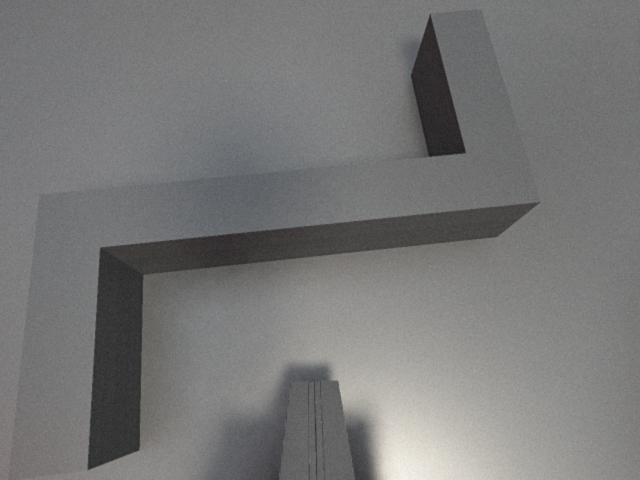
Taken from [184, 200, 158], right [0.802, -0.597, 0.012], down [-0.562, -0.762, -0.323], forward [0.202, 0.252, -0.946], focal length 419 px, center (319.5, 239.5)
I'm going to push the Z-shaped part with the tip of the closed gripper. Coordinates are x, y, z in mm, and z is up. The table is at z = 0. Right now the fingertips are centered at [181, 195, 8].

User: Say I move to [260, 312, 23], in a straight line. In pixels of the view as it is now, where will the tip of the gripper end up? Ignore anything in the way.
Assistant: [301, 33]

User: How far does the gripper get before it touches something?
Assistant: About 46 mm

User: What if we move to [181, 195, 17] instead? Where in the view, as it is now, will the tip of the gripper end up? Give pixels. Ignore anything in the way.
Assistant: [314, 405]

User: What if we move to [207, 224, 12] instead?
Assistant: [326, 286]
